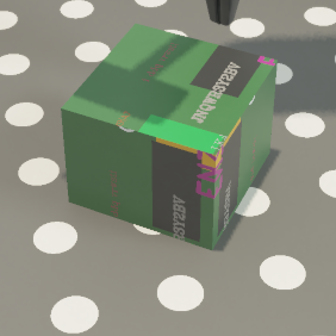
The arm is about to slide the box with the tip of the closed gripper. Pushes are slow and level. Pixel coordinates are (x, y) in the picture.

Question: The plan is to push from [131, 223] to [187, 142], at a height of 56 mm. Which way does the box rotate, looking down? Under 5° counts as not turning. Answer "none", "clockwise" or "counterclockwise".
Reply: counterclockwise
